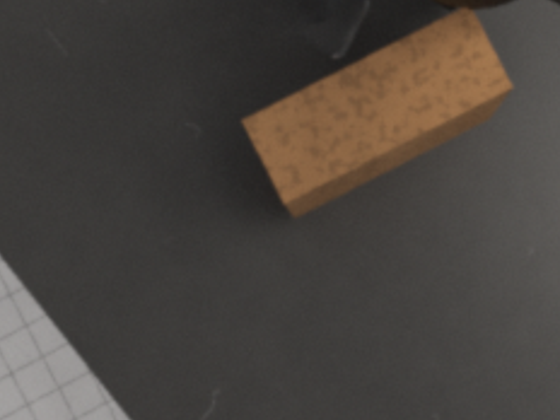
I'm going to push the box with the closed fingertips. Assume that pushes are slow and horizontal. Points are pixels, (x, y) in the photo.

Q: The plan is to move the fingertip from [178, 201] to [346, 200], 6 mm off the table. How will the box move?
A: It slides, and turns counterclockwise by about 35° (seen from above).
